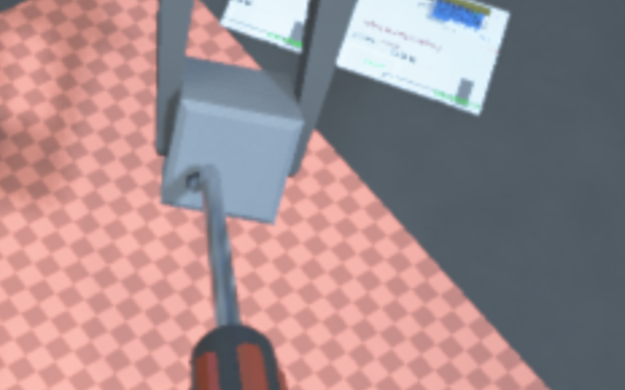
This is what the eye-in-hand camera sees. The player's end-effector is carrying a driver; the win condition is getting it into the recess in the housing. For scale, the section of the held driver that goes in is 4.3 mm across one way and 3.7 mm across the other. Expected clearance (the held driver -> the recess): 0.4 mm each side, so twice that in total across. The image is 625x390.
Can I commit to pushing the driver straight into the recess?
Not yet. Tilt the driver's rear end 2° away from the camera, pivoting on its leading end. Turn it 12° counterclockwise, as seen from its rear end. Shift the driver 3.0 mm left and 5.1 mm away from the camera. Then slide it straight in.
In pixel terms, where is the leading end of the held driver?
(209, 172)
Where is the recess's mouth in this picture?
(195, 182)
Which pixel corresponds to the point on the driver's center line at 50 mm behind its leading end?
(220, 260)
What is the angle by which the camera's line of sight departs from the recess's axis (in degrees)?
20°
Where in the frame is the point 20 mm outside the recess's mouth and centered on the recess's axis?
(196, 216)
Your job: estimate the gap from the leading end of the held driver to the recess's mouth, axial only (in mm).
8.1 mm
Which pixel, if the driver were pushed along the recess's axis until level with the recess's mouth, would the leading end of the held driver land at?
(208, 159)
